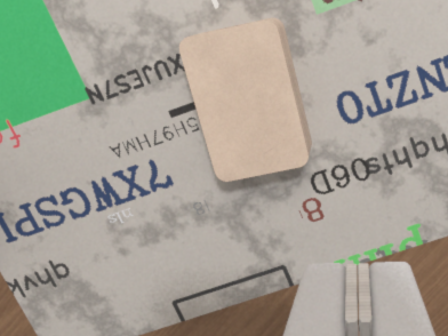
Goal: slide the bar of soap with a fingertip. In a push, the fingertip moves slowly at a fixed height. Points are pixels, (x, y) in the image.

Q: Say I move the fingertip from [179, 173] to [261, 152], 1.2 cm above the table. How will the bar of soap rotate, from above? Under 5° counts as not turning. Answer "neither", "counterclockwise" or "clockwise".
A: counterclockwise
